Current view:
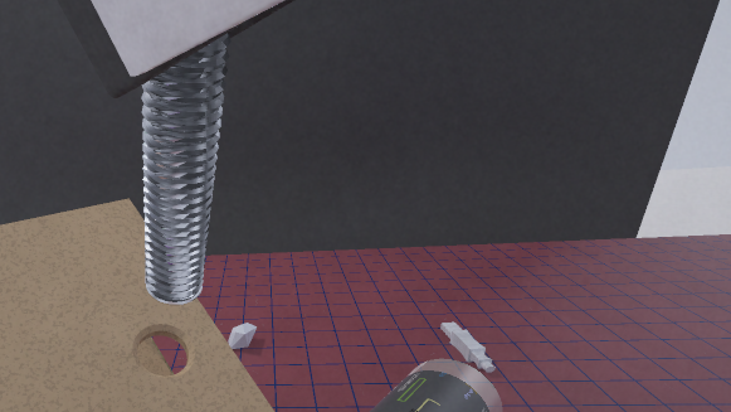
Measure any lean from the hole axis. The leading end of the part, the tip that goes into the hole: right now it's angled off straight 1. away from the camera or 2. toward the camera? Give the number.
2
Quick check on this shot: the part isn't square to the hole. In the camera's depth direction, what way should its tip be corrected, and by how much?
Away from the camera, 3°
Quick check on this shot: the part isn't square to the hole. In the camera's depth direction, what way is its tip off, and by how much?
Toward the camera, 3°
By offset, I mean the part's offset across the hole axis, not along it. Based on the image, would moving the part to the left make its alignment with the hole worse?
Yes
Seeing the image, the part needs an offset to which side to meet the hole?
The right
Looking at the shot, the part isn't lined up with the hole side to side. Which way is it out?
Left
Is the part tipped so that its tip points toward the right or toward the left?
Its tip points toward the right.
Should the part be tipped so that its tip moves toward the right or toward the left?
Its tip should move toward the left.
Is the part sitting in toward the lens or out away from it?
out
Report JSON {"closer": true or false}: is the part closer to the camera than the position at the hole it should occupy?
{"closer": false}
